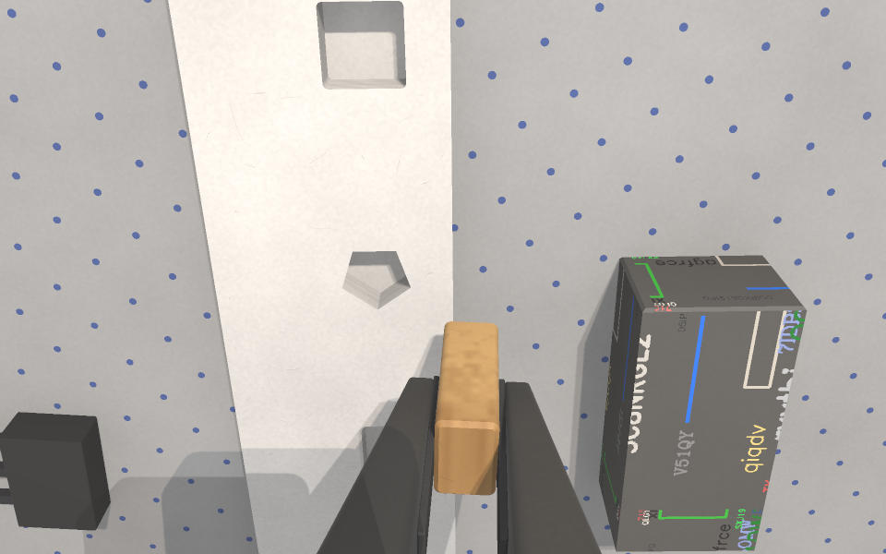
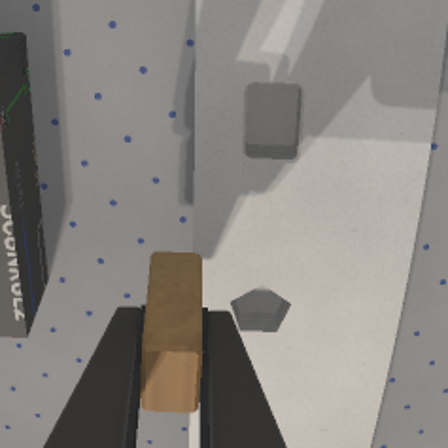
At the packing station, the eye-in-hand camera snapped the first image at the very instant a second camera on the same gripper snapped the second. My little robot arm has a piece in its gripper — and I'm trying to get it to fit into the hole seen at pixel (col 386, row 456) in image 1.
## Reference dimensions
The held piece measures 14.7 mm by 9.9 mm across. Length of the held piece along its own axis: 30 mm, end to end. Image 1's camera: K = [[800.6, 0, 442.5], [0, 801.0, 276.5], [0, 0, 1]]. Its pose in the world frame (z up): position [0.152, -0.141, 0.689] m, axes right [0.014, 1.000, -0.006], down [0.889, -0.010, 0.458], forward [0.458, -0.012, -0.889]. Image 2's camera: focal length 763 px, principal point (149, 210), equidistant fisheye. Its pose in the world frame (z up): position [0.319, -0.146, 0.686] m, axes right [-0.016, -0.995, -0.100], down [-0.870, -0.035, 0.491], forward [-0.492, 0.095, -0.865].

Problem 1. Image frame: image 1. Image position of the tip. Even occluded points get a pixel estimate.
(470, 353)

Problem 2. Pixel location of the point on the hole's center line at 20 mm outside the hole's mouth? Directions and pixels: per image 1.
(379, 525)

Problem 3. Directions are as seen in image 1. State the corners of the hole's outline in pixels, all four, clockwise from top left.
(360, 428), (408, 428), (411, 483), (364, 483)

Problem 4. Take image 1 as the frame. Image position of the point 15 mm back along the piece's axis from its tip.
(468, 402)

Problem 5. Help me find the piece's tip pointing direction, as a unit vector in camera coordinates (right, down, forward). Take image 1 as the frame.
[0.05, -0.48, 0.88]

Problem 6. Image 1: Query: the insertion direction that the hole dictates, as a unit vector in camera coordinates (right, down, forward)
[0.01, -0.46, 0.89]

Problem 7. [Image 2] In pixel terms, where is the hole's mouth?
(273, 123)

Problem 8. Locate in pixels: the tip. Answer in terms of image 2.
(175, 282)

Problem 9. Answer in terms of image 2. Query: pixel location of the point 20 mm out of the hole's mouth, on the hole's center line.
(278, 172)

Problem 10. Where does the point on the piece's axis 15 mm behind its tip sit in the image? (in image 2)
(173, 328)

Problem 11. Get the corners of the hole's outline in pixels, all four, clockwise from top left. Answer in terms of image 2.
(247, 84), (302, 86), (297, 161), (244, 159)

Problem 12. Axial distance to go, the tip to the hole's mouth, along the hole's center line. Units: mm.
7.8 mm

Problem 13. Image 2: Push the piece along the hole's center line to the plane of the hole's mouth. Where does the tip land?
(177, 260)

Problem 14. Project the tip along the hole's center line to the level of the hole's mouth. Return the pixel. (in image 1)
(469, 332)

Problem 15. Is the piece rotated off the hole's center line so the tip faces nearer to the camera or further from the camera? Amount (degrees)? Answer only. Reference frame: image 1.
Nearer, 1.3 degrees

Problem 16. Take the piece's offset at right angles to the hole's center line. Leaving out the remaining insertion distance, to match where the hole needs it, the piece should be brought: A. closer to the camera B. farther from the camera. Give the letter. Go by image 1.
B

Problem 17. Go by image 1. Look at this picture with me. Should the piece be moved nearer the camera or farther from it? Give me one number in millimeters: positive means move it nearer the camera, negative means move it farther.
-31.8 mm

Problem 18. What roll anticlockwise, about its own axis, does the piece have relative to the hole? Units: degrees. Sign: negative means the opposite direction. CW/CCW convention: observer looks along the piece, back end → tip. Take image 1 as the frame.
-1.9

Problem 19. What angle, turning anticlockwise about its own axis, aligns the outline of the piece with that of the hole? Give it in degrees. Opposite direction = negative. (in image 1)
1.9

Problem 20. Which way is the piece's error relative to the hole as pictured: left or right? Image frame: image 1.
Right

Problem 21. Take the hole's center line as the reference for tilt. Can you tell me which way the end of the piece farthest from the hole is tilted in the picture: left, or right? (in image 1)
Left

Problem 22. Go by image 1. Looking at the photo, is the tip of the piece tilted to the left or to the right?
To the right.

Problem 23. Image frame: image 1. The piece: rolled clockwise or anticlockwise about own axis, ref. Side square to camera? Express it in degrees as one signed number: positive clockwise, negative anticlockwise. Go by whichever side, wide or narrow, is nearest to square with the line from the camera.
0.0

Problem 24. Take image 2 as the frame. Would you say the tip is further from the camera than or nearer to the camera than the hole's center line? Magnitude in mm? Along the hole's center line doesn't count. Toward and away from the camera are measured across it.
Further, 30.8 mm

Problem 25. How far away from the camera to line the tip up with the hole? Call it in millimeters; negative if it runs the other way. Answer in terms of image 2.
-30.8
